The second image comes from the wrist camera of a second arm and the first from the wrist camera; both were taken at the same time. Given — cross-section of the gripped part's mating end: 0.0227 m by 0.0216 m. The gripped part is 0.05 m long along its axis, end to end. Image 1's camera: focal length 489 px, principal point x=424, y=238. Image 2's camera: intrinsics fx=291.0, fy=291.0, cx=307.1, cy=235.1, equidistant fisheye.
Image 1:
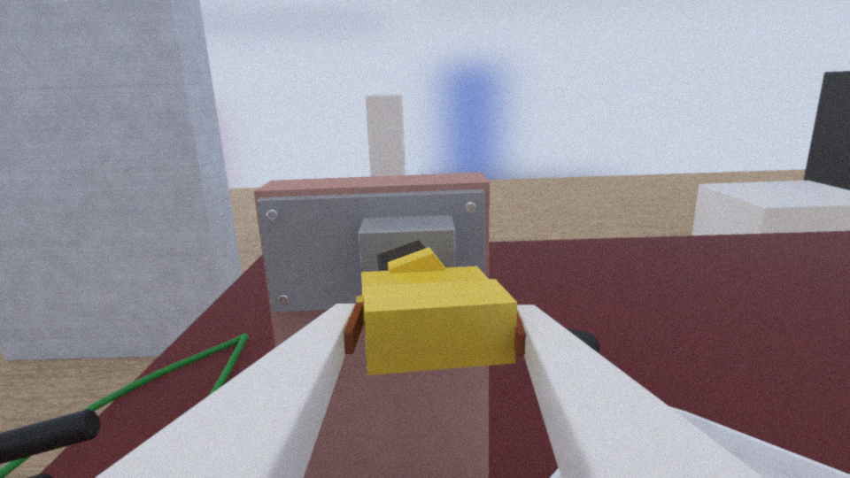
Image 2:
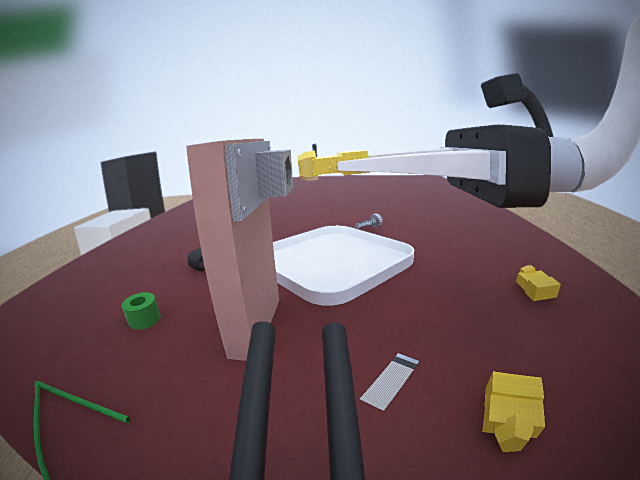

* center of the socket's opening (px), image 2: x=288, y=171
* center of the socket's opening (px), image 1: x=408, y=274
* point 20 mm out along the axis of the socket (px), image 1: x=407, y=297
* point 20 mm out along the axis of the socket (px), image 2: x=315, y=170
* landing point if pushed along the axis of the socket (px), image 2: x=289, y=168
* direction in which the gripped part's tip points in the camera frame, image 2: [-0.99, 0.12, 0.02]
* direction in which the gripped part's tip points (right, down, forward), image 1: [-0.15, -0.22, 0.96]
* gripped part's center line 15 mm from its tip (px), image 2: x=318, y=165
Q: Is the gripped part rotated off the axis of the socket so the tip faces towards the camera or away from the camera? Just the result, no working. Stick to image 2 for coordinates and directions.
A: towards
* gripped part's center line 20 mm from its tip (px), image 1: x=424, y=296
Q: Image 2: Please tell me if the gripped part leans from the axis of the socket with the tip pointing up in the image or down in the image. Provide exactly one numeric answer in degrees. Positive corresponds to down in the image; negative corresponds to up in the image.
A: 4
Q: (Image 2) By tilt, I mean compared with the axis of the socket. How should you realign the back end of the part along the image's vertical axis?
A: Tilt it down
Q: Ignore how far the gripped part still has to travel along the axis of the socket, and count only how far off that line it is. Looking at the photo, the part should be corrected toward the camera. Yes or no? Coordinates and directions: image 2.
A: Yes
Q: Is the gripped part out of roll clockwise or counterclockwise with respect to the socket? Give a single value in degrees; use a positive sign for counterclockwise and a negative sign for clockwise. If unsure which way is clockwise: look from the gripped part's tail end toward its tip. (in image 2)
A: -2
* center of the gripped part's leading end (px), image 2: x=298, y=167
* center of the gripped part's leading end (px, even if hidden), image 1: x=416, y=276
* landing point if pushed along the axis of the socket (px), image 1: x=416, y=268
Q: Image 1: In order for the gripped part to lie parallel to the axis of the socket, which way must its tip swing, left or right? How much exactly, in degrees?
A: 7° right
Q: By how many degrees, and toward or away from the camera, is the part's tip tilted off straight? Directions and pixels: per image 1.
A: 4 degrees, away from the camera.
